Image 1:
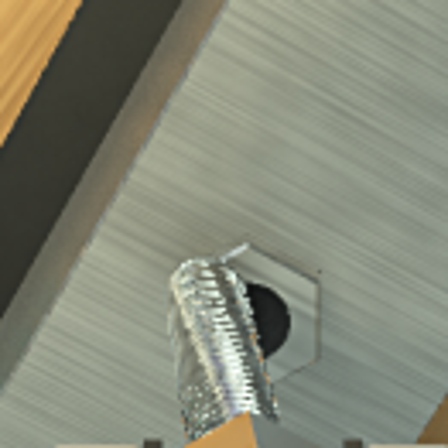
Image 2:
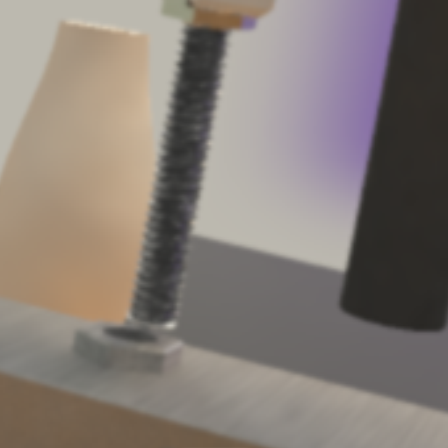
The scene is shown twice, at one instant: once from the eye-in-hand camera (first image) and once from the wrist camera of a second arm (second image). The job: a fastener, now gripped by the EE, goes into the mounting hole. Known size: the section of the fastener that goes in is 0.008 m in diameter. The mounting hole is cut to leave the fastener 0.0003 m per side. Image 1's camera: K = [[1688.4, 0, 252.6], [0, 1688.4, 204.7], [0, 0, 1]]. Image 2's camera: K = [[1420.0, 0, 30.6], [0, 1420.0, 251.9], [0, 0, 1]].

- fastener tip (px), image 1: [204, 292]
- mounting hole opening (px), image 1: [248, 322]
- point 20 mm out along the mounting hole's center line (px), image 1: [254, 398]
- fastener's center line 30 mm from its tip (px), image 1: [229, 410]
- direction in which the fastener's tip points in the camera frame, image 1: [-0.10, -0.28, 0.96]
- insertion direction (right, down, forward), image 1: [-0.03, -0.28, 0.96]
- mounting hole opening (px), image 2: [130, 334]
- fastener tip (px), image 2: [150, 321]
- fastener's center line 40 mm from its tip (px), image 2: [199, 68]
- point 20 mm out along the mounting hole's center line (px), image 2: [152, 206]
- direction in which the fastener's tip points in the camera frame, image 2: [-0.16, 0.95, 0.25]
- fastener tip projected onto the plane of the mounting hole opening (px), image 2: [149, 330]
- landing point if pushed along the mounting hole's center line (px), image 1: [204, 288]
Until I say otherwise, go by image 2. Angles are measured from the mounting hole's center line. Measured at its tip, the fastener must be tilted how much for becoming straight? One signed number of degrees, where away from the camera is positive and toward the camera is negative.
-4°
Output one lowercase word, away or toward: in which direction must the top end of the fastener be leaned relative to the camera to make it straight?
away
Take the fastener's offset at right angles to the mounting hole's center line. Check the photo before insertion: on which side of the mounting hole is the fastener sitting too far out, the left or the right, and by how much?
The right, 2.8 mm
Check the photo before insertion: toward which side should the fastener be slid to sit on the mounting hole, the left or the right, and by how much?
The left, 2.8 mm
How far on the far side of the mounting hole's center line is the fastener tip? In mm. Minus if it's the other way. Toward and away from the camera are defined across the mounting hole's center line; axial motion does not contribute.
5.1
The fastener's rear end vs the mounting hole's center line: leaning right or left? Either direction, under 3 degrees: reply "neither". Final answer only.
neither
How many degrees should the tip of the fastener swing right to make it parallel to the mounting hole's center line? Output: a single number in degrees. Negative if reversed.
1
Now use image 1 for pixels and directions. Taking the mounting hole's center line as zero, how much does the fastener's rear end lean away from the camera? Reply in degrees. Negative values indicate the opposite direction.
0
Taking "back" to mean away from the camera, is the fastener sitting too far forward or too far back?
too far forward
